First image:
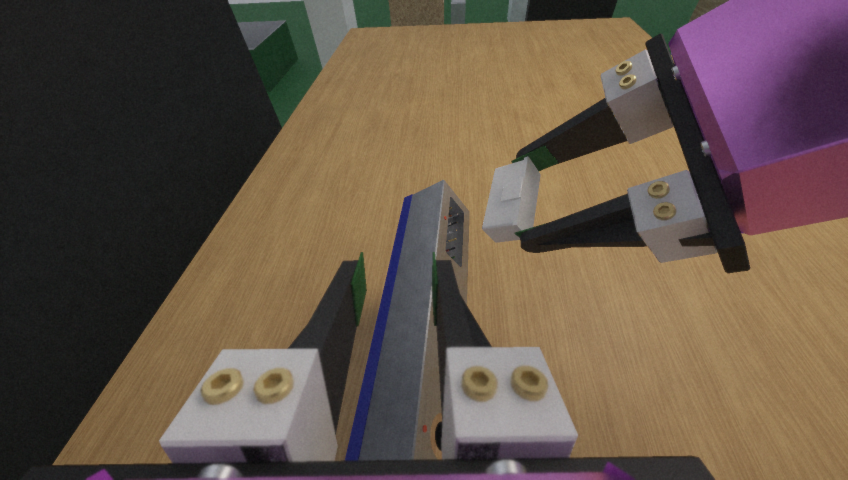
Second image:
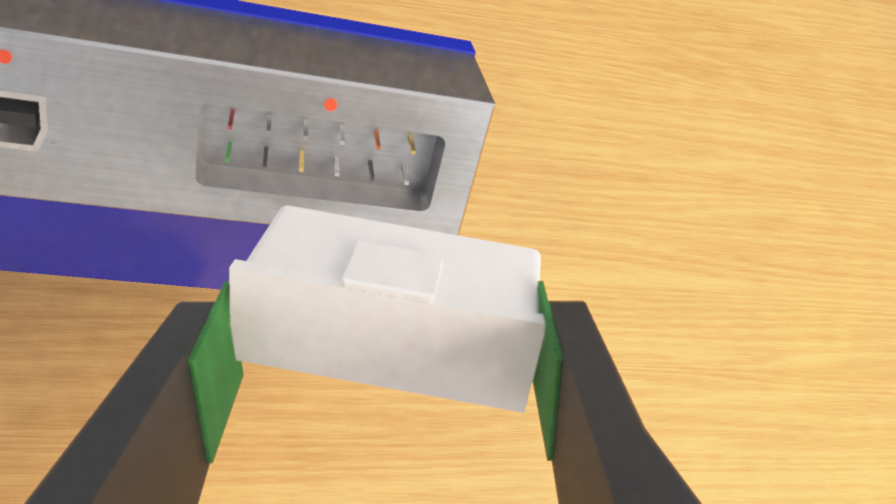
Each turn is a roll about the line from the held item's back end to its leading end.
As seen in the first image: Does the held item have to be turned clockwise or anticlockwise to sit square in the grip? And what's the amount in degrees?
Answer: 7 deg anticlockwise
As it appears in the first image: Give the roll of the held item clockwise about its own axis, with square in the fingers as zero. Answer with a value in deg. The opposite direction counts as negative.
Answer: 7
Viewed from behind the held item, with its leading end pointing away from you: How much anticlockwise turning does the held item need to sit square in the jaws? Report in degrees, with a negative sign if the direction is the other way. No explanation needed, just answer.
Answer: 7
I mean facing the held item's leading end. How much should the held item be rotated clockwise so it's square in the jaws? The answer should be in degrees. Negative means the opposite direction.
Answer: 7
